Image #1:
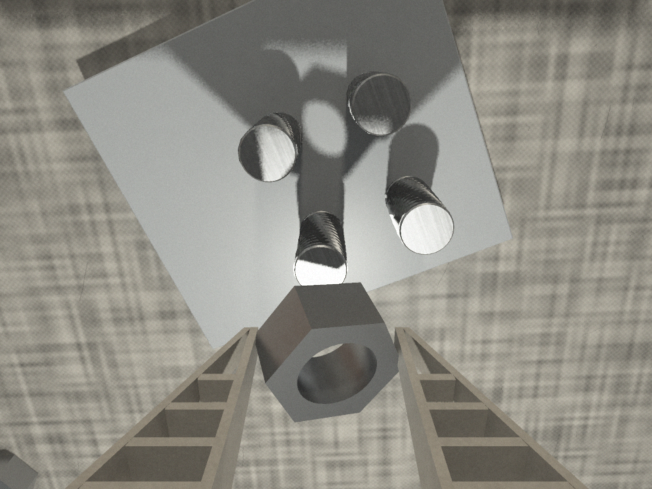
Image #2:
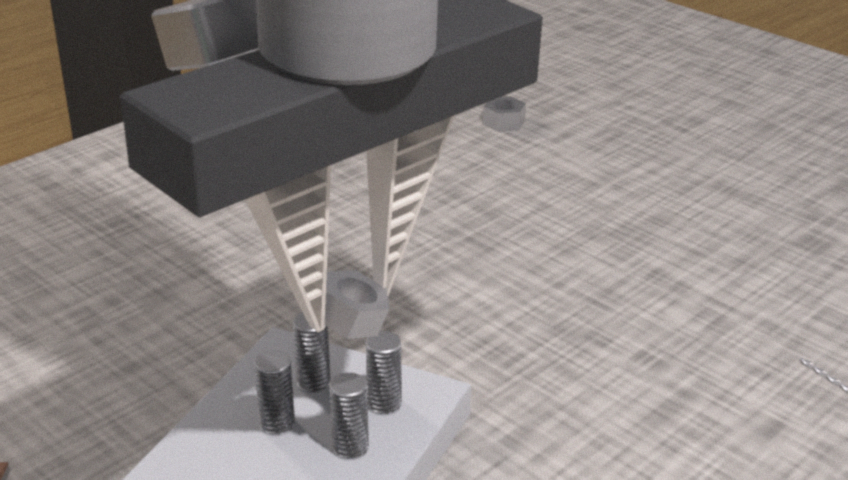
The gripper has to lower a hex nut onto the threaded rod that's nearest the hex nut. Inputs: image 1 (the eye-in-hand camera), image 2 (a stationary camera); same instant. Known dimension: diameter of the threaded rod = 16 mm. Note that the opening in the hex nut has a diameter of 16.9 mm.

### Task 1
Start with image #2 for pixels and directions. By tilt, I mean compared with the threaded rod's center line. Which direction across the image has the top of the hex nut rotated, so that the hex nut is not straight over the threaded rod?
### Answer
Right
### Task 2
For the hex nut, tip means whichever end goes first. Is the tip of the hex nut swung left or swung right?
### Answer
It's swung left.
